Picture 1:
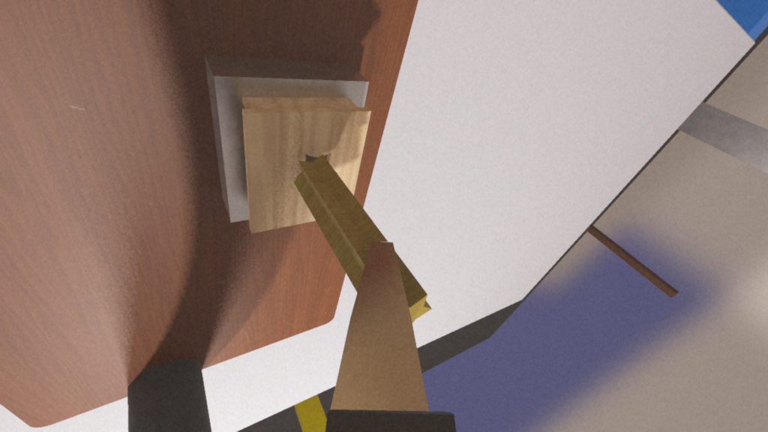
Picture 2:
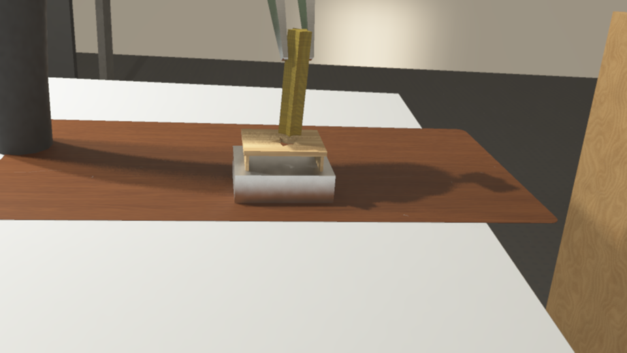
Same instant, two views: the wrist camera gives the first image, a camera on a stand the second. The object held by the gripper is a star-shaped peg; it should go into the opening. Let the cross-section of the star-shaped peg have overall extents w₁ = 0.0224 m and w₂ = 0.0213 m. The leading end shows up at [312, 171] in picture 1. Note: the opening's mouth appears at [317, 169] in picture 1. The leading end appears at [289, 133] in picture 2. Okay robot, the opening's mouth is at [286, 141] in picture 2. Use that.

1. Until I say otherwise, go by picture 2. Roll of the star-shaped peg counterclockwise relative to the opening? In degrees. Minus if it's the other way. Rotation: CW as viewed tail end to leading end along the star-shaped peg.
10
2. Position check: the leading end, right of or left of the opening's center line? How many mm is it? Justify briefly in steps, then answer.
Leading end at [289, 133], opening at [286, 141]
Gap along the axis ≈ 6.6 mm
Pushed straight in, it lands at [289, 139]
Its miss has a component of 3.1 px right
Scale that way ≈ 1.03 px/mm
Offset = 3.1 / 1.03 = 3.0 mm
=> 3.0 mm right
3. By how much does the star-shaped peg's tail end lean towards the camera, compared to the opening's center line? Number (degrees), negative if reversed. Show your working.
If it were straight, the star-shaped peg would be seen about 72° from end-on
It's seen about 73° from end-on
Its tail end leans 73 - 72 = 1° farther from the camera, so its leading end points closer to the camera
=> -1
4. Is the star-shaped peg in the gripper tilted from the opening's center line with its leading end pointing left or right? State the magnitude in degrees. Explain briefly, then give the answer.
Leading end at [289, 133]
50 mm back along its center line: [294, 82]
If it were straight, that would be at [292, 82]
The difference has a component of 2.5 px right
At about 1.06 px/mm, that's 2.5 / 1.06 = 2.4 mm
Its tail end leans asin(2.4 / 50) = 3° that way, so its leading end points left
=> 3 deg left
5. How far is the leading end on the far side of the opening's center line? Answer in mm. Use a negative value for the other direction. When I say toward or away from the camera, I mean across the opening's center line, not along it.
6.4
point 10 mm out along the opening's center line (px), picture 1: [324, 179]
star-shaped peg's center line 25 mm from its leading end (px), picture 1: [330, 198]
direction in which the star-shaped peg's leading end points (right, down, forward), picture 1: [-0.50, -0.61, 0.61]
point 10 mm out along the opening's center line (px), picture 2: [286, 131]
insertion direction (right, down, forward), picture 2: [-0.06, 0.93, 0.37]
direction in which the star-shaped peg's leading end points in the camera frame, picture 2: [-0.11, 0.93, 0.35]
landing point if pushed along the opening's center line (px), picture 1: [308, 165]
